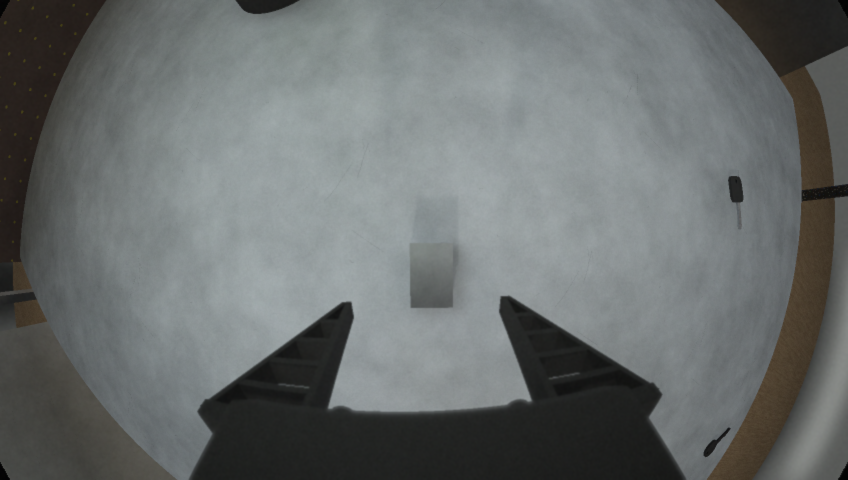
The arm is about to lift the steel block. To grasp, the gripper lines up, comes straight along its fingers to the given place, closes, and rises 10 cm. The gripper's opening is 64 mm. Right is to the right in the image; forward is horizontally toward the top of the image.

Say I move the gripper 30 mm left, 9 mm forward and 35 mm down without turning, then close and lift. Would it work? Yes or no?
No

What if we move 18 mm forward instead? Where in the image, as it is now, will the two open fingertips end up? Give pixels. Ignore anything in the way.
[351, 268] and [500, 263]

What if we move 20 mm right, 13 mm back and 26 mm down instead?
[403, 323] and [522, 316]

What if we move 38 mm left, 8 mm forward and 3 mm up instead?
[270, 290] and [410, 289]

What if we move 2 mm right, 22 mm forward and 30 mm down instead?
[369, 256] and [490, 251]

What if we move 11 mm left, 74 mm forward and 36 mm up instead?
[301, 110] and [491, 98]

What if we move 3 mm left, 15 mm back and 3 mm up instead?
[347, 342] and [494, 338]

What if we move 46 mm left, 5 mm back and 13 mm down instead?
[274, 307] and [396, 309]
